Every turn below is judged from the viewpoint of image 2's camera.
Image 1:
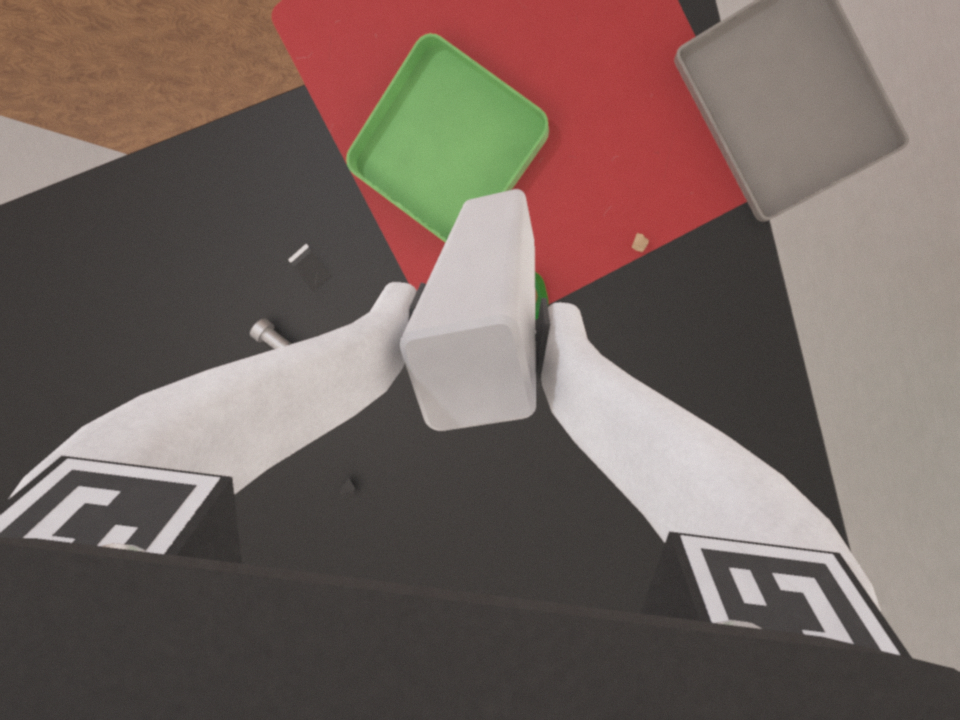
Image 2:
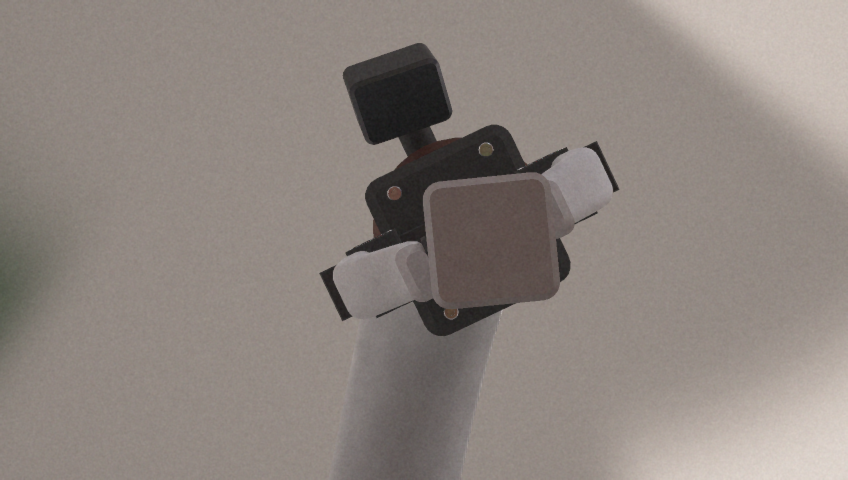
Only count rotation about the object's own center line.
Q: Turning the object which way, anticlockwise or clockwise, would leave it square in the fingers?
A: anticlockwise

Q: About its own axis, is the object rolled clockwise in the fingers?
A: yes
